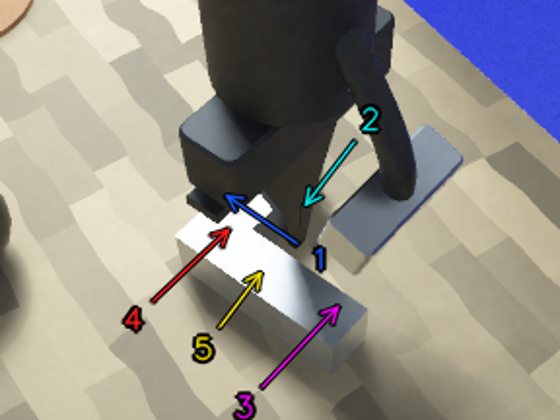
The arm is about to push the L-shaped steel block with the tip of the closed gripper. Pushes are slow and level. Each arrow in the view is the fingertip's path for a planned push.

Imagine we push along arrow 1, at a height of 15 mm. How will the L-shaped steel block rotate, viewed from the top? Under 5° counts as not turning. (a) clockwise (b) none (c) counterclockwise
c

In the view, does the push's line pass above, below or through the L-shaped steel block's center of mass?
Above it
